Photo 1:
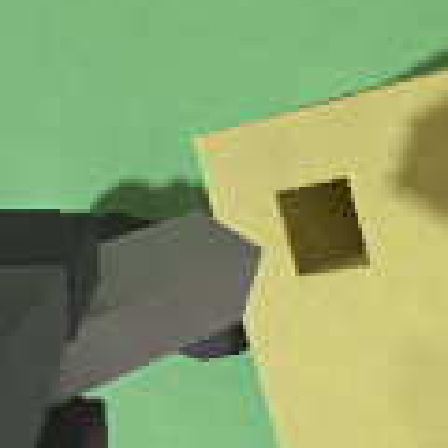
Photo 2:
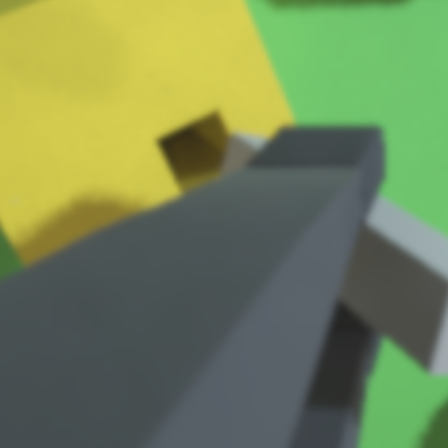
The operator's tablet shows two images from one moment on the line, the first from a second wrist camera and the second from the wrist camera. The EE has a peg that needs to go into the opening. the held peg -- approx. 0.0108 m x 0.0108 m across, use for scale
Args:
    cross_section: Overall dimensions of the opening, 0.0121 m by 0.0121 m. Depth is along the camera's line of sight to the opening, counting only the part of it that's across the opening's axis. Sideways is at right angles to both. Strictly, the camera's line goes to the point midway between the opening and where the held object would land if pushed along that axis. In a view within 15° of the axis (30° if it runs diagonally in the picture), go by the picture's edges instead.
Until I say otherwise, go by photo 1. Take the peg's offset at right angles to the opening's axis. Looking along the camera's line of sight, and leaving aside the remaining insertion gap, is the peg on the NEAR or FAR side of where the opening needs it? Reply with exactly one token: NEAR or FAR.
FAR

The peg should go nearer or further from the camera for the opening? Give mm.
Nearer, 4.1 mm.

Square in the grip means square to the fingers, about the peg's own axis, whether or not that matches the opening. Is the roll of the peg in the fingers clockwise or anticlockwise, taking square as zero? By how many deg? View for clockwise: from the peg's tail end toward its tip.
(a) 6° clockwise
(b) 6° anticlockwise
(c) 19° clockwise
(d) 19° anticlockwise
c

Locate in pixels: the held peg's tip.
(220, 264)

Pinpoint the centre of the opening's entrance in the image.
(322, 228)

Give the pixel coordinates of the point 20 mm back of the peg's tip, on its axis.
(114, 308)

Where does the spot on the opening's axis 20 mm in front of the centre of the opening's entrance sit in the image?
(231, 265)

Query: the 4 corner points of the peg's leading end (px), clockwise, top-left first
(198, 209), (263, 249), (242, 320), (179, 279)

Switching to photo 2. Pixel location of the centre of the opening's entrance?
(199, 153)

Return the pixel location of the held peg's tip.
(254, 166)

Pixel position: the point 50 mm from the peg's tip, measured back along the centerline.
(390, 264)

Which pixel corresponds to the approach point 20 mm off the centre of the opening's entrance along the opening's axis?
(237, 183)

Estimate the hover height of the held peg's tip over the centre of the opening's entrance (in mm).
17.3 mm

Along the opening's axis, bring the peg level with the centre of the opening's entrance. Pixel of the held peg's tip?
(220, 142)

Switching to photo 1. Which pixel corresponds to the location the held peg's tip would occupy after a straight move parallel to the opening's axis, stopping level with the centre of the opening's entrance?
(298, 232)
